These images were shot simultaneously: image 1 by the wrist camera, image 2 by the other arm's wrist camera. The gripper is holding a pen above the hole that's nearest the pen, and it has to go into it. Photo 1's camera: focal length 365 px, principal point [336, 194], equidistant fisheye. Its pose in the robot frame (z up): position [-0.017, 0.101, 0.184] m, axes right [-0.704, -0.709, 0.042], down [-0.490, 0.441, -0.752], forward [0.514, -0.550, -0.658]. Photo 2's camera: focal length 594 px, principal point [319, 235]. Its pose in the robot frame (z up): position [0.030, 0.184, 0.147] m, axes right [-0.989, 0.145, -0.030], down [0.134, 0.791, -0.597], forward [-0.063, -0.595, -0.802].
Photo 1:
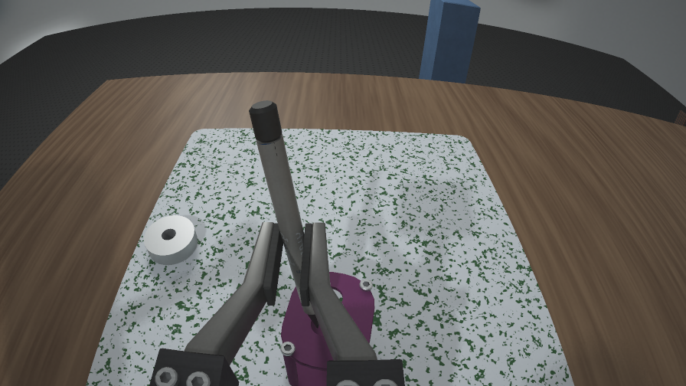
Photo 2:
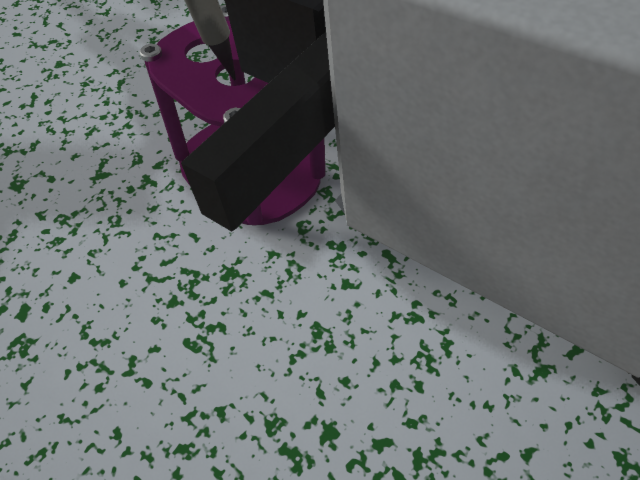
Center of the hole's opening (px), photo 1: [324, 324]
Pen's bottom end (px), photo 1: [317, 327]
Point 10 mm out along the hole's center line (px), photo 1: [324, 312]
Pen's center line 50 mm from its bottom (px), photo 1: [295, 244]
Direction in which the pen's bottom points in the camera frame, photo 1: [0.11, 0.81, 0.58]
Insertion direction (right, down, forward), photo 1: [-0.04, 0.75, 0.66]
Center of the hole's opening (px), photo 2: [235, 72]
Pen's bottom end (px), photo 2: [234, 79]
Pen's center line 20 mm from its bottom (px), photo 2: [208, 18]
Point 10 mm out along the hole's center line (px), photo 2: [230, 41]
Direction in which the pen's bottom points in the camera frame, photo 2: [0.20, 0.53, 0.82]
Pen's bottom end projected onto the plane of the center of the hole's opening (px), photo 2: [234, 79]
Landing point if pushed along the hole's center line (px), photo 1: [317, 327]
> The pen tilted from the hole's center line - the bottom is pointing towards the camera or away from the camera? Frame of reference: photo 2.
Away
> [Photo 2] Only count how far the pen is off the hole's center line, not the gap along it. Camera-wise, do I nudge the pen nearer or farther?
farther
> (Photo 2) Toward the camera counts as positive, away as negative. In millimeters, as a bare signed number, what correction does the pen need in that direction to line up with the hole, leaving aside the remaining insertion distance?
-3
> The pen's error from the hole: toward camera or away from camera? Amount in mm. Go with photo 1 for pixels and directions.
Toward camera, 2 mm.
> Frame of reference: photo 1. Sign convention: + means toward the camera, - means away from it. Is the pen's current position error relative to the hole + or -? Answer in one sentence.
The error is +.
